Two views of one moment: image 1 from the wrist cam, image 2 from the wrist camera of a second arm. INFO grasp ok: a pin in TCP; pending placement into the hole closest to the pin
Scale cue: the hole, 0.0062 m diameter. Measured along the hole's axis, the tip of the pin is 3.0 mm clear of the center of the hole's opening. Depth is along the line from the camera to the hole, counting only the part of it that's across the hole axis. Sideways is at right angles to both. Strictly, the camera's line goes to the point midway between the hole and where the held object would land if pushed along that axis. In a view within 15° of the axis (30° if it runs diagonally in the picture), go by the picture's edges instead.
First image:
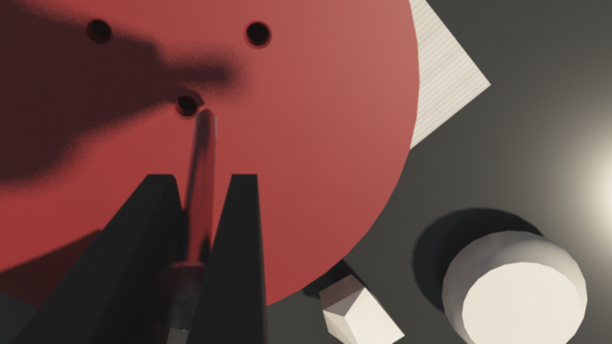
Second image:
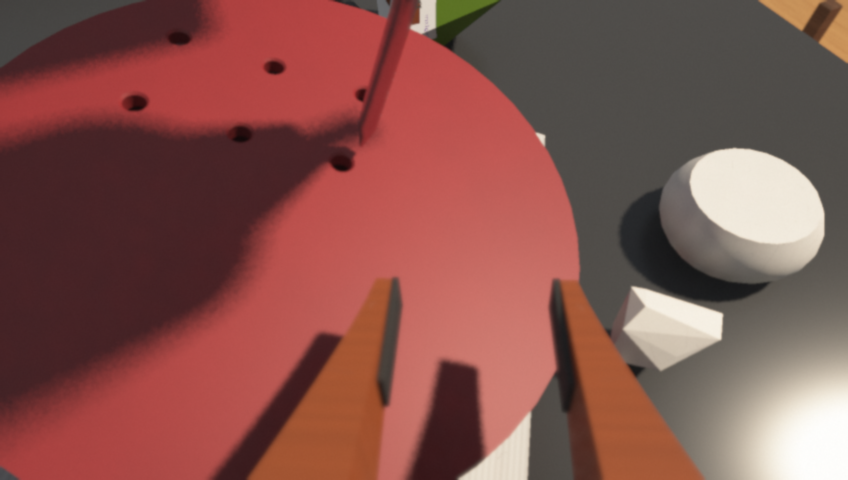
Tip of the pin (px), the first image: (207, 108)
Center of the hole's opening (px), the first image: (185, 107)
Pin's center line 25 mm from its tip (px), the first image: (203, 148)
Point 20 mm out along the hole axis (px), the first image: (172, 137)
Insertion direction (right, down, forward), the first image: [-0.06, -0.49, 0.87]
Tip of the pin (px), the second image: (361, 145)
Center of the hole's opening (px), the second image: (341, 161)
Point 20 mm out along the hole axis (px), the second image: (350, 111)
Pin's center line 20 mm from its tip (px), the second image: (377, 91)
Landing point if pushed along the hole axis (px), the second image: (359, 152)
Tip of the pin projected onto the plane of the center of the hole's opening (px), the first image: (208, 104)

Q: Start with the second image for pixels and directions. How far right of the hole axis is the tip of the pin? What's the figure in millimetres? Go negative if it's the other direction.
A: 4.4

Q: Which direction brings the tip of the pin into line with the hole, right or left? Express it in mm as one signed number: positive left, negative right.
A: 4.4

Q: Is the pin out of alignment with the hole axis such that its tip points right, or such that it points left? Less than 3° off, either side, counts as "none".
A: Left

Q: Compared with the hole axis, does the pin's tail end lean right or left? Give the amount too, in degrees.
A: 4° right

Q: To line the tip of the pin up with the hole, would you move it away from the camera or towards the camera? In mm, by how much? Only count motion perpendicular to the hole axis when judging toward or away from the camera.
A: 4.7 mm towards

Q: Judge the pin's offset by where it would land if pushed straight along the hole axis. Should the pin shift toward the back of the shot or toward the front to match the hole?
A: Toward the front

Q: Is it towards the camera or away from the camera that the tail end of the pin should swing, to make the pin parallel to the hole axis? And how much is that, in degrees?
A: 3° towards

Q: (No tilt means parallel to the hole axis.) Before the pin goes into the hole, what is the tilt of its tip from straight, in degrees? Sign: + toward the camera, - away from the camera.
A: +3°
